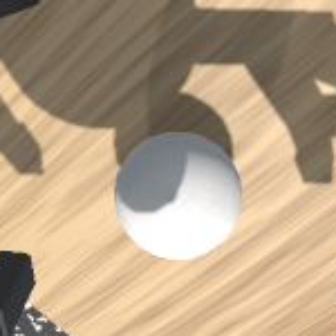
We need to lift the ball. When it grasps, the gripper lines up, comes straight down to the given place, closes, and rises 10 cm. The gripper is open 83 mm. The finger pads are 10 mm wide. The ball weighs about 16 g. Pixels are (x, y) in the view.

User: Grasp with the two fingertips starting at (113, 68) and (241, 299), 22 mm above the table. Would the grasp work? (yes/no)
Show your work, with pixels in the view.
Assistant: Way in: clear.
The fingers overlap it by 15 mm from their tips.
Width at the pads: 35 mm
Once gripped, the pads press on it about 10° from head-on.
Weight: about 16 g
Center of mass: (178, 195), 2 mm horizontally from the middle of where it's gripped
The pads can hold that.
Answer: yes
